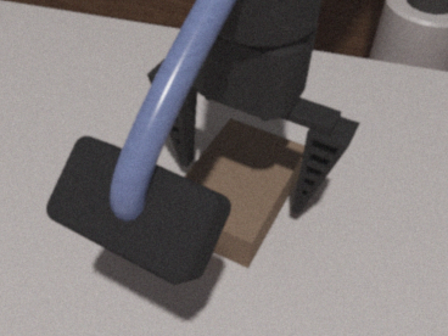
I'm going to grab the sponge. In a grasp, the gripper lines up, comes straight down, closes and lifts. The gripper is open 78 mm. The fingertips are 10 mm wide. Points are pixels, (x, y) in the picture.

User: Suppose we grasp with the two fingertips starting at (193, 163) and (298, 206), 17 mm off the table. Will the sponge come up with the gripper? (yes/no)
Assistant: yes
